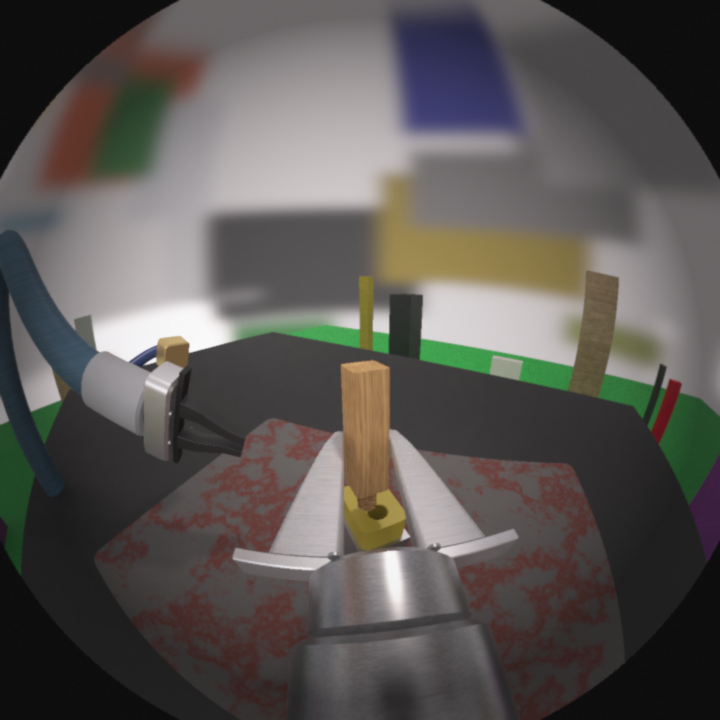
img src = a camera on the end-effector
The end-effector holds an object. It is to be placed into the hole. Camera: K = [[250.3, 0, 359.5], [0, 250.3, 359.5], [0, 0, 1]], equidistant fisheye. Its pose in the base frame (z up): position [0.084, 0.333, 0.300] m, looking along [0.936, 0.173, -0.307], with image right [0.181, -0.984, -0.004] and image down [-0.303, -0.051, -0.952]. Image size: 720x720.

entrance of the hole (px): (377, 511)
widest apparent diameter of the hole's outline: 20 px
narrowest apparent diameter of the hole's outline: 15 px
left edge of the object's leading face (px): (358, 504)
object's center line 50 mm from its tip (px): (366, 456)
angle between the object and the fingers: 95°
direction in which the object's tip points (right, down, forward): [0.03, 0.97, 0.22]
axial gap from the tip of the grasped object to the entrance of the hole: 9.5 mm
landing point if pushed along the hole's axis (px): (366, 511)
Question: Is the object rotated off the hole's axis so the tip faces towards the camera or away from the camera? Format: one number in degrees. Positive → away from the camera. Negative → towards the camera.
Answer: -5
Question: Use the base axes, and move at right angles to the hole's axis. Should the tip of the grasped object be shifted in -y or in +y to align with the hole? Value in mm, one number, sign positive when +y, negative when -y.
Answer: -8.8
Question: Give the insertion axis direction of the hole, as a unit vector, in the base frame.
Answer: [0.00, 0.00, -1.00]
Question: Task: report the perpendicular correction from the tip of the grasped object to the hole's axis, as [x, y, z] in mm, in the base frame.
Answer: [1.6, -8.8, 0.0]
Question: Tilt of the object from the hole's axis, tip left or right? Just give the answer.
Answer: right
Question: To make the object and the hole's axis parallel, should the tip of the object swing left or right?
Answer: left
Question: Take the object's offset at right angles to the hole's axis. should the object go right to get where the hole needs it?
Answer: yes
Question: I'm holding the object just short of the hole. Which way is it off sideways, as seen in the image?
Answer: Left.
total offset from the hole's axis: 8.9 mm
